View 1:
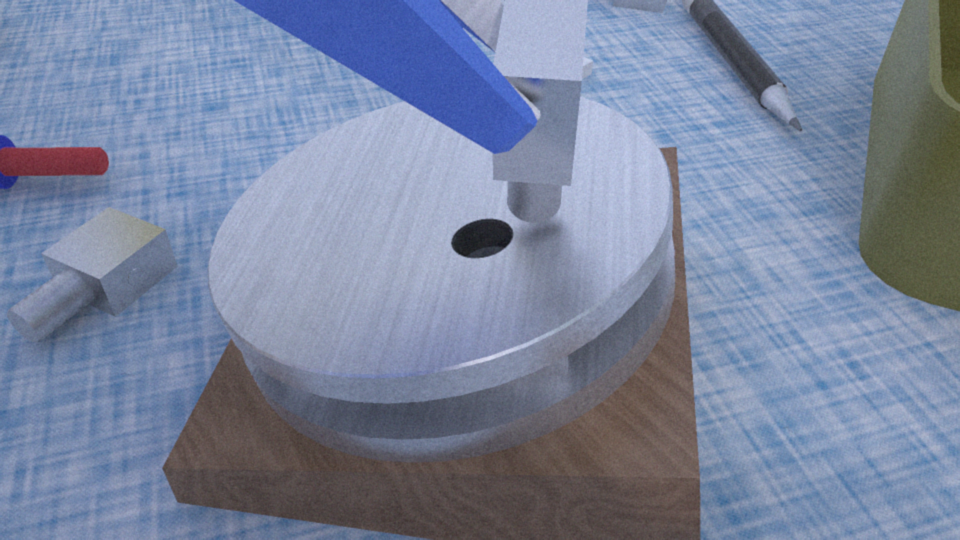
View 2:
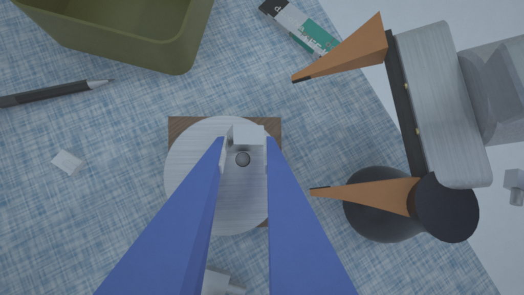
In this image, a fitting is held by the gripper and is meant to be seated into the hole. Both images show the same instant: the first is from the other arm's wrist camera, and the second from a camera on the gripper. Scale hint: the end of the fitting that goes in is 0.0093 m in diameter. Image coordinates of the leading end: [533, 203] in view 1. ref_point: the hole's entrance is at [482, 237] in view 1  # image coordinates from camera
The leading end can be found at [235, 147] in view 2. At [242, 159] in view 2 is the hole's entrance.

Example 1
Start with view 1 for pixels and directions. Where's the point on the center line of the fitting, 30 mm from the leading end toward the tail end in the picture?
[540, 65]
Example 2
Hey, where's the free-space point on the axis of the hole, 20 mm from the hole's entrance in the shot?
[459, 139]
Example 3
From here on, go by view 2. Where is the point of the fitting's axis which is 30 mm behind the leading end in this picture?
[246, 136]
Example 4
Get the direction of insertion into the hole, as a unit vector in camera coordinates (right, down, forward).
[-0.13, 0.02, 0.99]
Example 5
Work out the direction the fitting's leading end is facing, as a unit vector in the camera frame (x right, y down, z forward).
[-0.33, 0.21, 0.92]
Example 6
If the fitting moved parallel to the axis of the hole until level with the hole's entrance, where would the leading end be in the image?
[235, 147]
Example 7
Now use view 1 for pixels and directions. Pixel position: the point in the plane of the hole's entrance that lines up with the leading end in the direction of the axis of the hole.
[536, 216]
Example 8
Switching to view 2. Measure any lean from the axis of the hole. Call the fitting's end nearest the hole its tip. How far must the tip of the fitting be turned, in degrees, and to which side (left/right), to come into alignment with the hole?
12 degrees, right
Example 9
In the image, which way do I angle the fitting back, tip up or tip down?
Tip up
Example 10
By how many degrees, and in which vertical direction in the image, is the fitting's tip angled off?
11° down
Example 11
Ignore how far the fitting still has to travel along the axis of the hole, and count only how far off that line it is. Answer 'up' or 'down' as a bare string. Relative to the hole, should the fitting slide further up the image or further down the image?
down
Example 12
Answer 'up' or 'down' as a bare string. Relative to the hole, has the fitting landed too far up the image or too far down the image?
up
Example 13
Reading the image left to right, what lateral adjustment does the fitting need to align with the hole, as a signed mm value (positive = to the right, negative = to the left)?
+5.4 mm
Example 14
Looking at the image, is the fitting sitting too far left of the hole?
Yes
